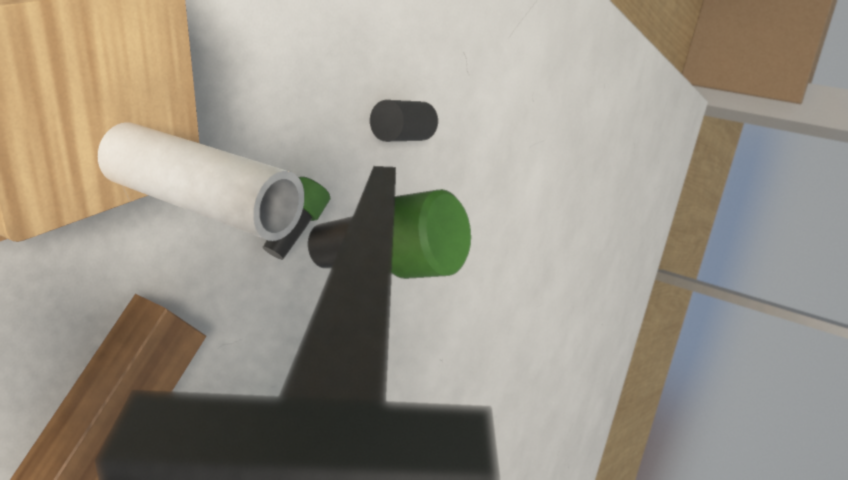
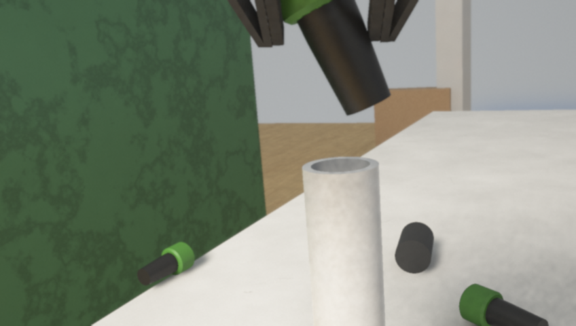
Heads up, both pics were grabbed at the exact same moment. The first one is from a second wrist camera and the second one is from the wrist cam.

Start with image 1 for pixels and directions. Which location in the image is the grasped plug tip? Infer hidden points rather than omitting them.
(324, 245)
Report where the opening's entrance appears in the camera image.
(279, 206)
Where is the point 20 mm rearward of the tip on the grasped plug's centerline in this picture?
(397, 237)
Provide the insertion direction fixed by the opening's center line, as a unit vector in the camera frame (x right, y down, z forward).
[-0.83, -0.27, 0.49]
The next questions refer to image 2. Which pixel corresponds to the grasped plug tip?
(368, 105)
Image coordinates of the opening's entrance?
(340, 164)
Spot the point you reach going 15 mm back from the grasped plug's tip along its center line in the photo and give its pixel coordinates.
(336, 34)
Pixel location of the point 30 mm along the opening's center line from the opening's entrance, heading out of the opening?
(331, 10)
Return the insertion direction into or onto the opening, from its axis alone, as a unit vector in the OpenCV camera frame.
[0.08, 0.97, 0.21]
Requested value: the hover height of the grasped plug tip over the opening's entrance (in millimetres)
11.6
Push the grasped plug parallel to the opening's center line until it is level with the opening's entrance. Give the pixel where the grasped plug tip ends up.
(371, 162)
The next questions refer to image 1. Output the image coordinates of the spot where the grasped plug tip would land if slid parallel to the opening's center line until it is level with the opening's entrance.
(283, 231)
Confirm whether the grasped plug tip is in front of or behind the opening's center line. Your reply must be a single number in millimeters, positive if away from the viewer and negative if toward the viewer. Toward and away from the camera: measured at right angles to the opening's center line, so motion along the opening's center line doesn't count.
4.1
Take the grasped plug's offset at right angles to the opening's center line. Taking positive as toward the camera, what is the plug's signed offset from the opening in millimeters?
-4.1 mm
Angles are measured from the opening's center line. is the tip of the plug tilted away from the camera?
yes
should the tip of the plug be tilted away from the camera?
no
